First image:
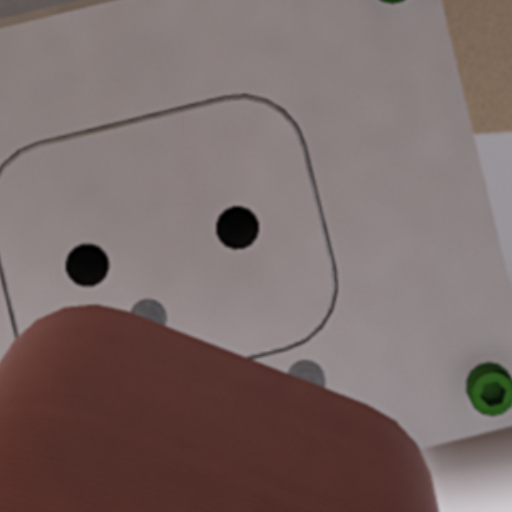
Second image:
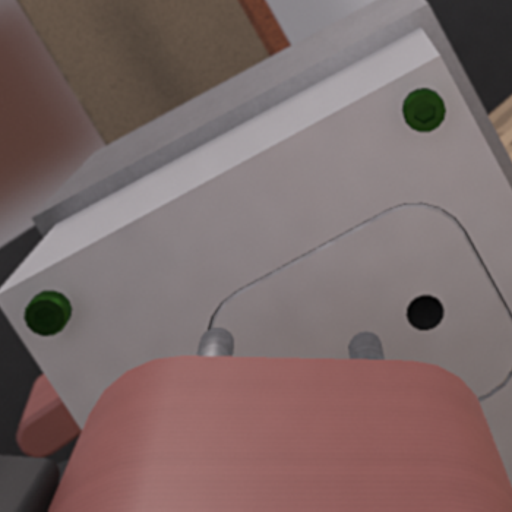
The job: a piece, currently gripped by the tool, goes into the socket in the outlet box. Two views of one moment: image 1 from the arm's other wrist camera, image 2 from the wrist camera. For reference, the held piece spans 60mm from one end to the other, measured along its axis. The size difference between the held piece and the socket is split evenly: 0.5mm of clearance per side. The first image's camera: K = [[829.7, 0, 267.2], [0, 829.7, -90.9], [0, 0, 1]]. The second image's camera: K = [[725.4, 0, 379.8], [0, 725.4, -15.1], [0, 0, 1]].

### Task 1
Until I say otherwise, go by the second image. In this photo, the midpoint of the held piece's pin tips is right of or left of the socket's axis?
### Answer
Left

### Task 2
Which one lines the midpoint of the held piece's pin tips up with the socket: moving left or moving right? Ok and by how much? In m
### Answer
Right, 0.0101 m

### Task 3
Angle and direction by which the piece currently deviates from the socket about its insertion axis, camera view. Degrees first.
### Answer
34° clockwise

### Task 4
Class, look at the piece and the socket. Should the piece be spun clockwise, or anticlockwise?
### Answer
anticlockwise

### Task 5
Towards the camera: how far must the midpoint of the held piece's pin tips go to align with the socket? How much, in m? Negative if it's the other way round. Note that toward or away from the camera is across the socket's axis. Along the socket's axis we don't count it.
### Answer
-0.0056

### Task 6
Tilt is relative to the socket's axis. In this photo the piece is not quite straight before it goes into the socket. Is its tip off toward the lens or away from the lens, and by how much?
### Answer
Away from the lens, 2°

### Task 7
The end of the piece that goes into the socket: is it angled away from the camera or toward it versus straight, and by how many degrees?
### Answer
Away from the camera, 2°

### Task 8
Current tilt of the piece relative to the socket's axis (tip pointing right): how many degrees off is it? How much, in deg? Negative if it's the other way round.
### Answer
-3
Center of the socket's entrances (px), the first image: (162, 246)
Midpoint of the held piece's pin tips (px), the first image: (227, 345)
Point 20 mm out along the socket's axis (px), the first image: (140, 327)
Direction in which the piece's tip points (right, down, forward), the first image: [0.04, -0.01, 1.00]
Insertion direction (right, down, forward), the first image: [-0.02, 0.01, 1.00]
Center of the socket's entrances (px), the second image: (366, 344)
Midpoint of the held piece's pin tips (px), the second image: (291, 343)
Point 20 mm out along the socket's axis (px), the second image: (373, 449)
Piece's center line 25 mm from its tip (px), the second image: (290, 493)
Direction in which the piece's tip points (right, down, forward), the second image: [-0.11, -0.08, 0.99]
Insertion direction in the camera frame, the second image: [-0.06, -0.11, 0.99]
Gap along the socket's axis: 0.0081 m
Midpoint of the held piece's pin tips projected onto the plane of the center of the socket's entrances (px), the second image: (295, 308)
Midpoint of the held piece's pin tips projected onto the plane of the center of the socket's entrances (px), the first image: (229, 311)

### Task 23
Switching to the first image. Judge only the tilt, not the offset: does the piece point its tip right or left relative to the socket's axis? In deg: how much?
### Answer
Right, 3°

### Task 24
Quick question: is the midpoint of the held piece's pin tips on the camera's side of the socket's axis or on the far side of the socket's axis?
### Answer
Far side

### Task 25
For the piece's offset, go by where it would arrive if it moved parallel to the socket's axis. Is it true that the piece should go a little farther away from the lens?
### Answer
No
